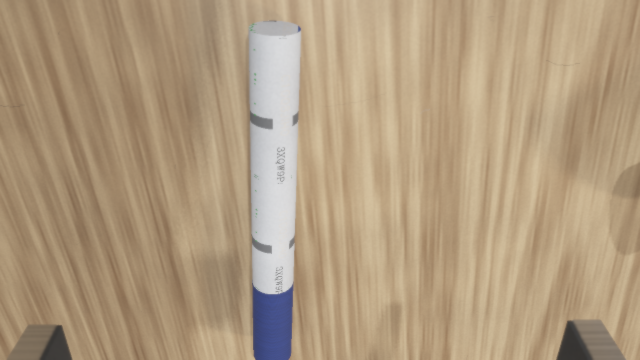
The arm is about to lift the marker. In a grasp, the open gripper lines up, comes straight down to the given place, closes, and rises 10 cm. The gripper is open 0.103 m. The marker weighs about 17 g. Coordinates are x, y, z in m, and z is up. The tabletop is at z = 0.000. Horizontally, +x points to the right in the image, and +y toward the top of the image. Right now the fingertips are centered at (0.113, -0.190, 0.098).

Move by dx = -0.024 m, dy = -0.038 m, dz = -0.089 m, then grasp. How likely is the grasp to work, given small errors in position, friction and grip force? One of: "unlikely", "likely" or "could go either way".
could go either way
